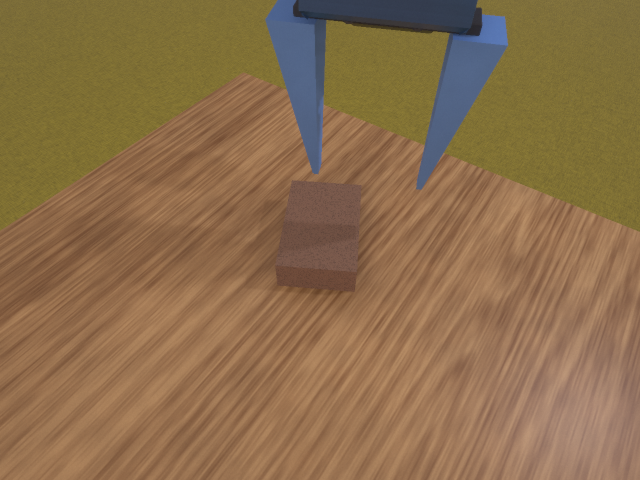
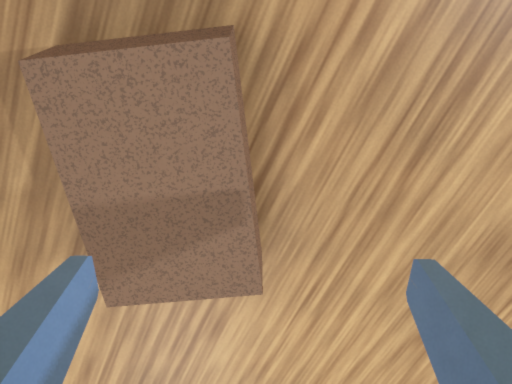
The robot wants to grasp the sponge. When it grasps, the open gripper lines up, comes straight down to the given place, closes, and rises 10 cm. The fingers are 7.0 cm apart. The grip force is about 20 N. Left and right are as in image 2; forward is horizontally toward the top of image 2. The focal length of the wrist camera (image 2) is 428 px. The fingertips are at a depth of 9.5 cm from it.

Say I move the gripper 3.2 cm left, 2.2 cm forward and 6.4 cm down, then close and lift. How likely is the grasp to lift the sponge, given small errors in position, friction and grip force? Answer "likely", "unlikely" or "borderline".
likely

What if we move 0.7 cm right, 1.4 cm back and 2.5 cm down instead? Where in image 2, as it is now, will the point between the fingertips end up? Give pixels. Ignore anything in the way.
(278, 259)

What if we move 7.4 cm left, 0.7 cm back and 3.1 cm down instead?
(1, 225)

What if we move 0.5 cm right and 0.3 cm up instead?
(273, 285)

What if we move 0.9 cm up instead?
(252, 302)
